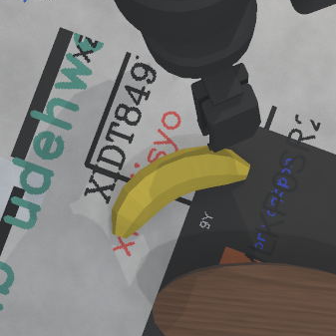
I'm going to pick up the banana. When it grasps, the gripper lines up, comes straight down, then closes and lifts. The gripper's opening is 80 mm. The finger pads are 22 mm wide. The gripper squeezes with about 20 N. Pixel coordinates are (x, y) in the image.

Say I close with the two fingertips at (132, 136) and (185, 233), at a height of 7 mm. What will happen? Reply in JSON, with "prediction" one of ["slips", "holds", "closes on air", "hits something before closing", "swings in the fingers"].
{"prediction": "holds"}
